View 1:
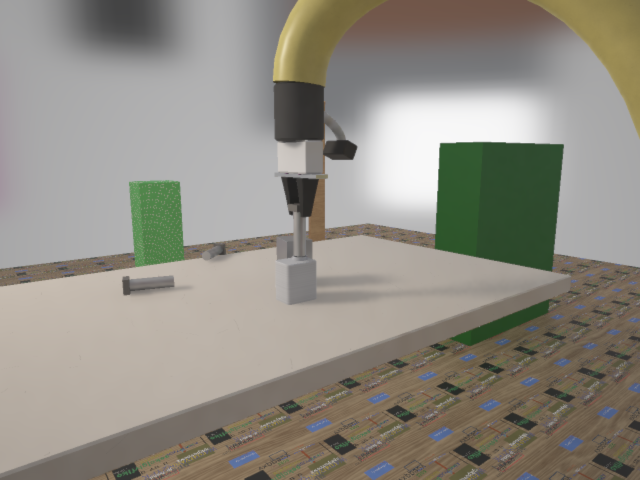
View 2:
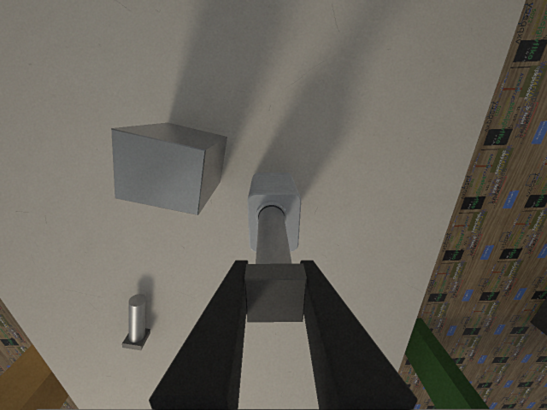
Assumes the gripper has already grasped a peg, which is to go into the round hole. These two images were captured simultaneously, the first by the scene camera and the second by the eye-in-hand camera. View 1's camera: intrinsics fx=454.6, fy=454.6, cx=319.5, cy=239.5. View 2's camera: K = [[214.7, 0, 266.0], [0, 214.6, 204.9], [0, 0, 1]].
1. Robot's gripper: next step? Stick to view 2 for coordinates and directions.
It's lined up and straight, so push it straight in.
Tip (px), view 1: (299, 255)
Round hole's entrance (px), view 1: (300, 255)
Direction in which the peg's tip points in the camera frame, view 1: [0.00, 0.98, 0.18]
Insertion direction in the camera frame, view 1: [0.00, 0.98, 0.18]
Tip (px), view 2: (271, 218)
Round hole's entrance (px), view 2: (271, 217)
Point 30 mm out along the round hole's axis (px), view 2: (272, 239)
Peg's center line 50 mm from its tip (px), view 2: (273, 262)
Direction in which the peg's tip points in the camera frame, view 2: [0.00, -0.40, 0.92]
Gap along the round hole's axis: 2 mm
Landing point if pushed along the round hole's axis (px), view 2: (271, 217)
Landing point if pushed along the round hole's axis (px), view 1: (299, 255)
